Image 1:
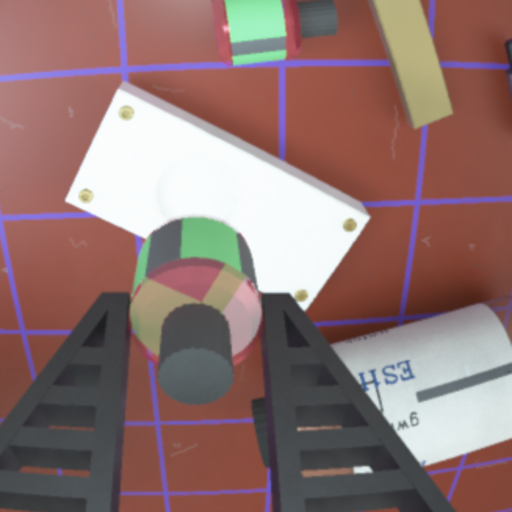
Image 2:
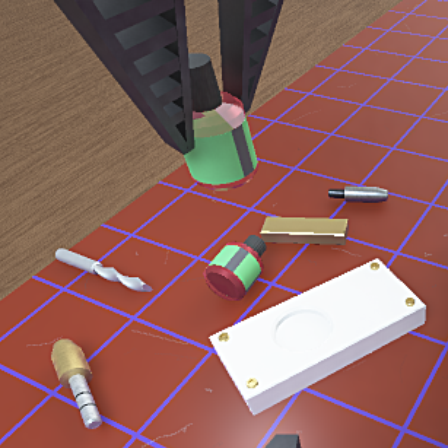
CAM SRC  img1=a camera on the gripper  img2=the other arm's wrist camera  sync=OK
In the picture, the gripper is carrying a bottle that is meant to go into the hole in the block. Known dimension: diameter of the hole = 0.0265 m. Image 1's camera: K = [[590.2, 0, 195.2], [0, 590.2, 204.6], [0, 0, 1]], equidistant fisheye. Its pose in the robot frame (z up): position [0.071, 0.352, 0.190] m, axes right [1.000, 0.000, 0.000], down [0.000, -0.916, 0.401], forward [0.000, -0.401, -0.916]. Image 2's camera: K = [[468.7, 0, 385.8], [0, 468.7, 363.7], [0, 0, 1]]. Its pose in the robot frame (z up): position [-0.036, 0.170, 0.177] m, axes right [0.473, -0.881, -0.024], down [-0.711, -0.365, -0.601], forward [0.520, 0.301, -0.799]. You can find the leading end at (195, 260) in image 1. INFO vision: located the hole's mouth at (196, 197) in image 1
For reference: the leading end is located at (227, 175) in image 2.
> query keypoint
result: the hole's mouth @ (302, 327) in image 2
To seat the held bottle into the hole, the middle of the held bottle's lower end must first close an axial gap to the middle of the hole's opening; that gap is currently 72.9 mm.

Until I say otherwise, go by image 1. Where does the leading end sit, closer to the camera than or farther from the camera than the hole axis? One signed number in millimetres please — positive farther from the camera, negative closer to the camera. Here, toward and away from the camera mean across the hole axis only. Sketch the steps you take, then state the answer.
Image 1: leading end at (195, 260), hole at (196, 197)
Image 2: leading end at (227, 175), hole at (302, 327)
Let g be the gap along the axis, d the offset away from image 1's camera, and s the offset to the right in image 1
s ≈ -0.3 mm
In image 1 it looks 12.7 mm out along the axis: 0.39 g + 0.92 d = 12.7
In image 2 it looks 58.2 mm out along the axis: 0.68 g - 0.52 d + 0.52 s = 58.2
Solving: g = 72.8 mm, d = -17.0 mm
=> -17.0
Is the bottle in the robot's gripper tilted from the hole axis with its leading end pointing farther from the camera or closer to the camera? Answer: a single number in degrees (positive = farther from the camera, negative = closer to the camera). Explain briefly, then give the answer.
If it were straight, the bottle would be seen about 29° from end-on
It's seen about 29° from end-on
Its rear end leans 29 - 29 = 0°
=> 0
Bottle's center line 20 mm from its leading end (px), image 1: (195, 317)
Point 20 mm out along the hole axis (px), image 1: (196, 224)
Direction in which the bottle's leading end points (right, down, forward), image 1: [0.00, -0.40, 0.92]
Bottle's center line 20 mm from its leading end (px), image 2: (208, 117)
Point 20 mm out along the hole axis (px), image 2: (294, 297)
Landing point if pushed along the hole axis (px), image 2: (272, 316)
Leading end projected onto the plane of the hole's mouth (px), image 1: (195, 147)
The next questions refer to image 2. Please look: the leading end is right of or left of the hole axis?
Left
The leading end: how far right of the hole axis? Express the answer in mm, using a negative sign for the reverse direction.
-11.8
